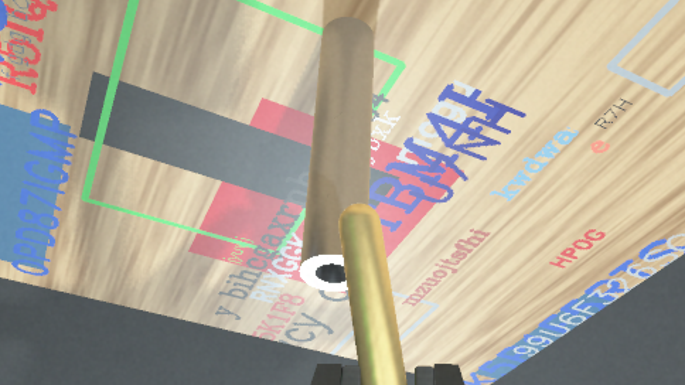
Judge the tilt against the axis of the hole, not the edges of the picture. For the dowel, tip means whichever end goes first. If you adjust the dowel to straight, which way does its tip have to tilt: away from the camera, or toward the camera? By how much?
Away from the camera, 15.0 degrees

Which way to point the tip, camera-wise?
Away from the camera.

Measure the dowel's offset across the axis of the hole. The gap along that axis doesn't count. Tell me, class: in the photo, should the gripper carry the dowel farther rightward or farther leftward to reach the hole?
It should carry it farther leftward.

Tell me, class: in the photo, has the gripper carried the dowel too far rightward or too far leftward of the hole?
It has carried it too far rightward.

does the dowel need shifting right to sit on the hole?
no

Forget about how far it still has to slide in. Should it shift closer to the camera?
No

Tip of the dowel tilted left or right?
Left

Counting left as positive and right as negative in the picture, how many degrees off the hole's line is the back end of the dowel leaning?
-10.8°

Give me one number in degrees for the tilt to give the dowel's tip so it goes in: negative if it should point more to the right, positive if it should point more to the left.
-10.8°
